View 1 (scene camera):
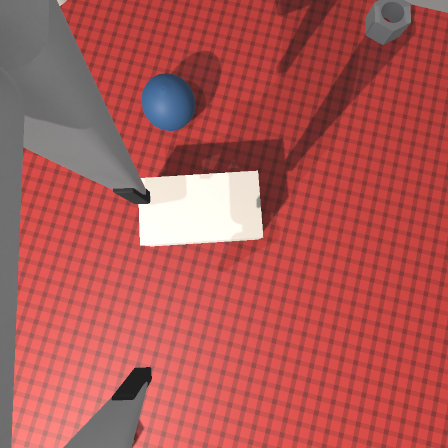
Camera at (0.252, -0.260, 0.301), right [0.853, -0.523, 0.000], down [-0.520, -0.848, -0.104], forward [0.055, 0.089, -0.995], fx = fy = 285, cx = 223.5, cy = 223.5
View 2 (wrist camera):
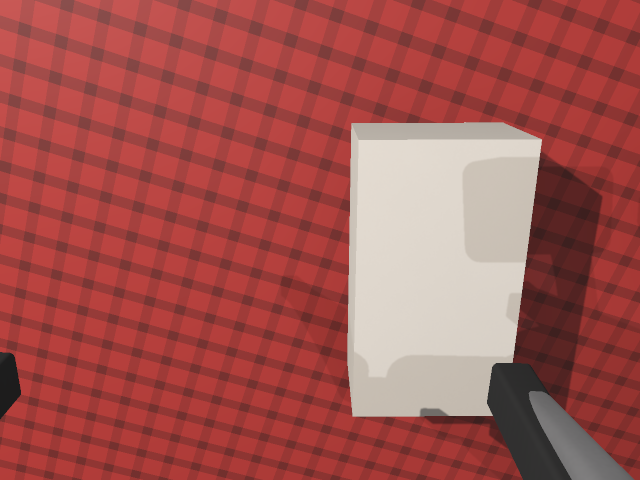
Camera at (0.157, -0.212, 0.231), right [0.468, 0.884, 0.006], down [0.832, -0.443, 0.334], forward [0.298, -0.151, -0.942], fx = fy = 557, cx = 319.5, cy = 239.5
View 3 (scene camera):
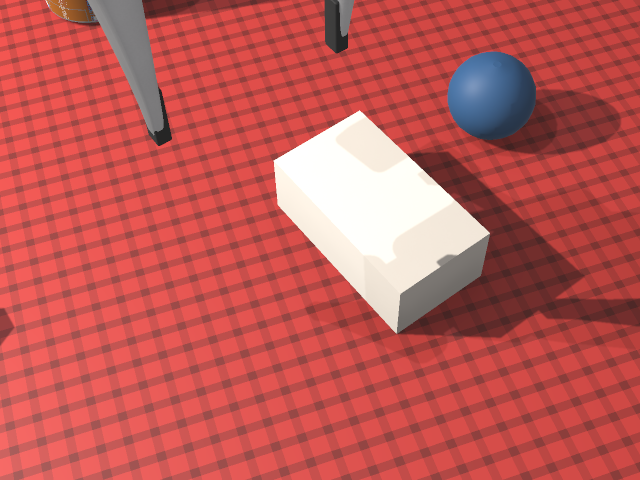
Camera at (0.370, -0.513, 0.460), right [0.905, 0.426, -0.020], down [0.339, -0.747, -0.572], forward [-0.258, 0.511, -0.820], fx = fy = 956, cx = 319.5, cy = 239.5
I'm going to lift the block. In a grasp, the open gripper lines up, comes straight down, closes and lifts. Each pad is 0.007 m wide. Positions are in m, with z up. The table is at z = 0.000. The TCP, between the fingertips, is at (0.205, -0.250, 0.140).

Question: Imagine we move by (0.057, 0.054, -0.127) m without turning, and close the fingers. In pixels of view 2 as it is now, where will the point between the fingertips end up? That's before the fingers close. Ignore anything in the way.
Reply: (464, 258)

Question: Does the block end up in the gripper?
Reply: No.
